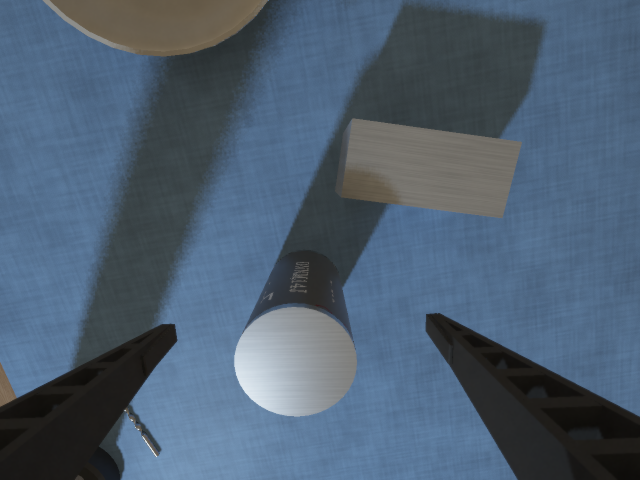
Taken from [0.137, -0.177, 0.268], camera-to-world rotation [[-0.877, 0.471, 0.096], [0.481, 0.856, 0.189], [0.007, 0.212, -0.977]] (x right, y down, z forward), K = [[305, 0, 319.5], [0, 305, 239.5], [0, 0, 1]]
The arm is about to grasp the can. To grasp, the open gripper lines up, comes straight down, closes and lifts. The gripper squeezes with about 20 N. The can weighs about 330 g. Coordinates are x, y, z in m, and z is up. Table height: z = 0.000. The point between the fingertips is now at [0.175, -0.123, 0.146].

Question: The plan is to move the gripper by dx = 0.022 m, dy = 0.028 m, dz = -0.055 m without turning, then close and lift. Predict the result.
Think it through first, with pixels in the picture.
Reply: Open fingertips: [211, 338] and [382, 331]
Their height above the table: 0.091 m
Way in: clear.
The fingers overlap it by 0.031 m from their tips.
Width at the pads: 0.065 m
Once gripped, the pads press on it head-on.
Weight: about 330 g
Center of mass: [301, 313], 0.000 m horizontally from the middle of where it's gripped
The pads can hold that.
Answer: It's held firmly, and lifts cleanly.

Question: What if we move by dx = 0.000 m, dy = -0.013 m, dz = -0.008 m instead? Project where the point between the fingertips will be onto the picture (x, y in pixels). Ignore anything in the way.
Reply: [287, 294]

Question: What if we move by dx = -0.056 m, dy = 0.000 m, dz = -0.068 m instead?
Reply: [383, 235]

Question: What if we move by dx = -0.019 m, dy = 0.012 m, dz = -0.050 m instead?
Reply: [343, 288]

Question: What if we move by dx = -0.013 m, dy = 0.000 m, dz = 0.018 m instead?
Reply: [328, 334]

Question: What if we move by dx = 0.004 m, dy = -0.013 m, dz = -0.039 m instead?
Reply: [286, 277]

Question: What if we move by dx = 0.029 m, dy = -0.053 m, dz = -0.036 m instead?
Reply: [207, 238]

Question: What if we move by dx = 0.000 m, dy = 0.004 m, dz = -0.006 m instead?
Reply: [306, 328]

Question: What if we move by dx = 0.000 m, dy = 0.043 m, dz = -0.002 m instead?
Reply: [346, 398]
